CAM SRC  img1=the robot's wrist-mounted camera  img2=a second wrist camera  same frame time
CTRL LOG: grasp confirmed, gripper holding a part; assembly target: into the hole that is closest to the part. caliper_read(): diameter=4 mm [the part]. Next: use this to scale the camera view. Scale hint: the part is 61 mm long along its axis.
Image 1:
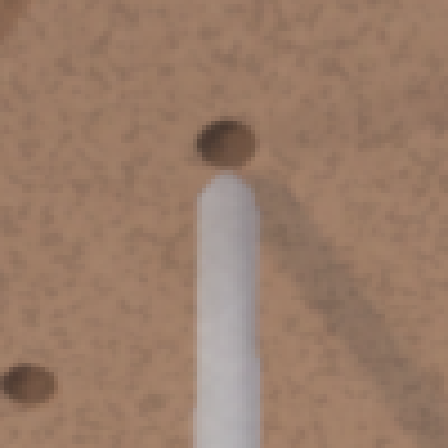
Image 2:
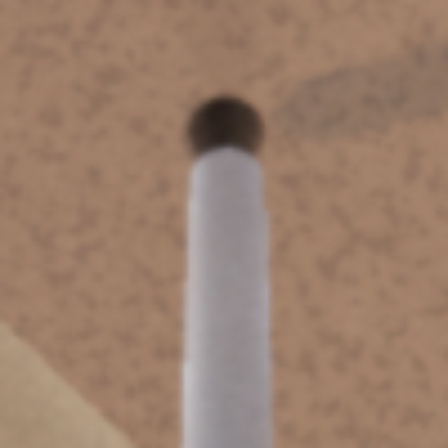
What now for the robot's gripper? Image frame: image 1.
It's lined up and straight, so push it straight in.
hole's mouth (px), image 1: [227, 148]
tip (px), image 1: [227, 182]
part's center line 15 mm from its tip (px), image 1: [227, 322]
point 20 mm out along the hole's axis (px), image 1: [227, 333]
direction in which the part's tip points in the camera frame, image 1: [0.00, -0.70, 0.71]
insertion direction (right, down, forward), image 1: [0.00, -0.70, 0.71]
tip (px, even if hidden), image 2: [227, 164]
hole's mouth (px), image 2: [226, 134]
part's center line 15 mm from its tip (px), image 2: [227, 290]
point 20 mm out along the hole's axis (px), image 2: [227, 300]
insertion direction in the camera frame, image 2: [0.00, -0.53, 0.85]
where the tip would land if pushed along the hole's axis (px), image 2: [226, 134]
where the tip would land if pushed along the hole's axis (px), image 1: [227, 148]

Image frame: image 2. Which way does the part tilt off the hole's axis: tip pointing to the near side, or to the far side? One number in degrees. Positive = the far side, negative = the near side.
0
